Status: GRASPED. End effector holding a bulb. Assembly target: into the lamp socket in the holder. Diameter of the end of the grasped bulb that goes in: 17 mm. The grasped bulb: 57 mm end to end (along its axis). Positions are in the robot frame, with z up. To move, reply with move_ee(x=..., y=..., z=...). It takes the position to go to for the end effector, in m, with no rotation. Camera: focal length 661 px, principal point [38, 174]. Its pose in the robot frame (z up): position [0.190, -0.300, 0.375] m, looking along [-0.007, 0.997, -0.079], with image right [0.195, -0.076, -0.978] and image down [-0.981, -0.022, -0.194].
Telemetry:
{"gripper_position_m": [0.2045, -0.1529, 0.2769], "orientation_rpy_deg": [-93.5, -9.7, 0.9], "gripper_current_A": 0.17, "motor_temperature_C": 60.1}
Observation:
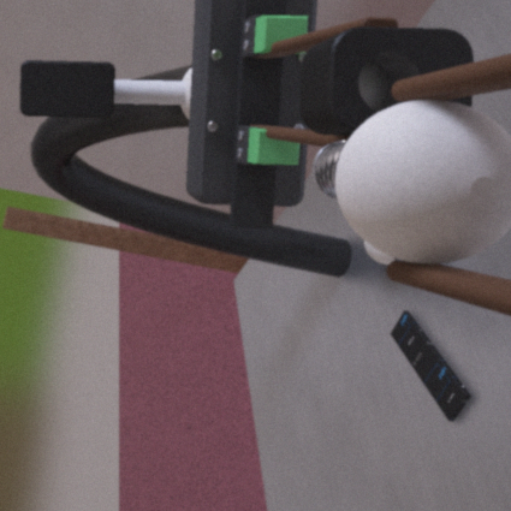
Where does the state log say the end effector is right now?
[0.2045, -0.1529, 0.2769]
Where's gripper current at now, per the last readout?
0.17 A
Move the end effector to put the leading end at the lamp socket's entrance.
move_ee(x=0.2320, y=-0.1524, z=0.2668)
